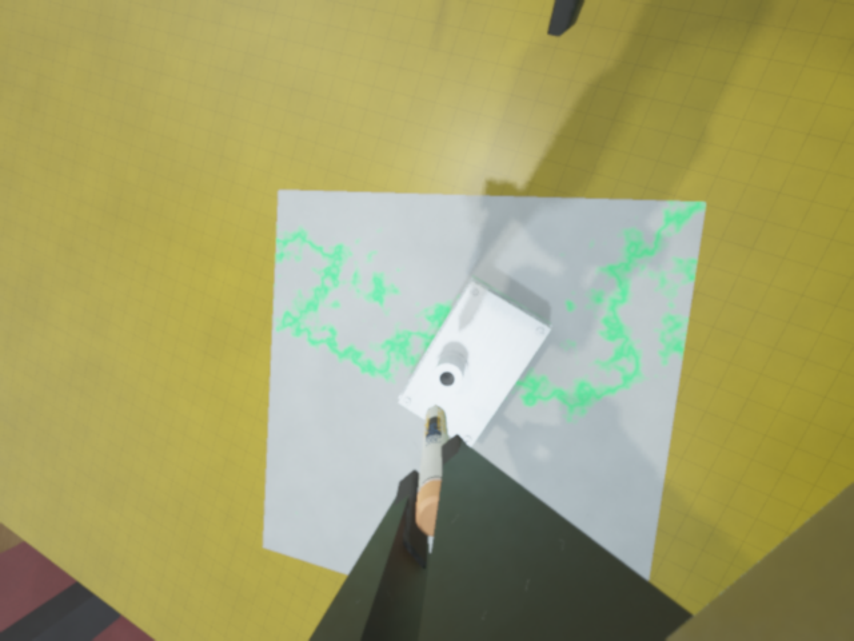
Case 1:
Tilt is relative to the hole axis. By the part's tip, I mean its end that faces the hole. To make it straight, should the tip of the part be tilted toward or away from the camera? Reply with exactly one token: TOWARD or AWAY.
TOWARD
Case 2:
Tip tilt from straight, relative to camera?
10.4° away from the camera.
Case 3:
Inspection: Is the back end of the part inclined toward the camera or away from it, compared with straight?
The back end is inclined 10.4° toward the camera.
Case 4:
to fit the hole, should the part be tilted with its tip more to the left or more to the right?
right
